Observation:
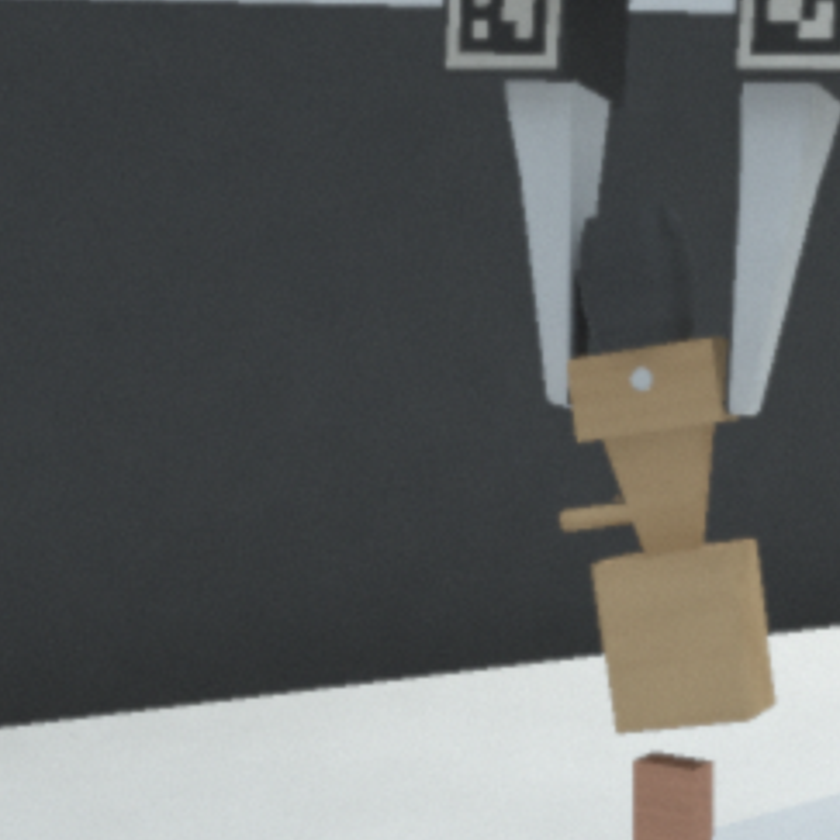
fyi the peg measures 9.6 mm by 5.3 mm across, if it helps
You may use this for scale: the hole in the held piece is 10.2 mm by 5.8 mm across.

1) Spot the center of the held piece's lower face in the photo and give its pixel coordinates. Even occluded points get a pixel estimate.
[696, 719]
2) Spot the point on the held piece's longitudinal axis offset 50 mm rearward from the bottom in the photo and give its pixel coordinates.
[646, 345]
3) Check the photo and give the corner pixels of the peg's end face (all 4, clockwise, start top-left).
[633, 760], [653, 751], [713, 761], [694, 770]
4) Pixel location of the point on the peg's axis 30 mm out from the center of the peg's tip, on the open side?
[674, 538]
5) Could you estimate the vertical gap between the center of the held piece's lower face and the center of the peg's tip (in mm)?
4.3 mm
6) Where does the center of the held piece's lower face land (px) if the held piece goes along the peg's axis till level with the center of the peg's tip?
[696, 749]
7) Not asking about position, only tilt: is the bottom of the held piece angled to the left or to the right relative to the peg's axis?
Right
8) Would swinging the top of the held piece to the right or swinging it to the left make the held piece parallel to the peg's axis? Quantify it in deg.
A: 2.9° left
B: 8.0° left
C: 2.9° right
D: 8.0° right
D
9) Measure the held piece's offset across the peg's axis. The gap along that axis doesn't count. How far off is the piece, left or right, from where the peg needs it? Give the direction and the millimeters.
3.2 mm right
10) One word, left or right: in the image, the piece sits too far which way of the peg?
right
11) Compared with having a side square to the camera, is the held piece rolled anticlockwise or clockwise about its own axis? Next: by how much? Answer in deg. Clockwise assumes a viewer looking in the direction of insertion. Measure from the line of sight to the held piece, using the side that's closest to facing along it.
Clockwise, 16.8°
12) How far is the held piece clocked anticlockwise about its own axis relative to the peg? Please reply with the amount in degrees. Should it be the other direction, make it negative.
14.9
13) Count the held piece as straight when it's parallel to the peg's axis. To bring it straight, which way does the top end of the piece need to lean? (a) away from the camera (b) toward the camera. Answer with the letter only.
b
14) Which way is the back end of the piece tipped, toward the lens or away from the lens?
Away from the lens
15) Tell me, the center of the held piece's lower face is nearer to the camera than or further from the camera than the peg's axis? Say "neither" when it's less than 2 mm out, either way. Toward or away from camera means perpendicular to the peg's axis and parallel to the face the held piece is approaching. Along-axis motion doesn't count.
Further
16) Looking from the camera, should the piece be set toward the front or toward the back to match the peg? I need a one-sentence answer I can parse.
It should be set toward the front.
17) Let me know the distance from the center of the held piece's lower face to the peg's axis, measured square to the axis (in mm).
6.3 mm
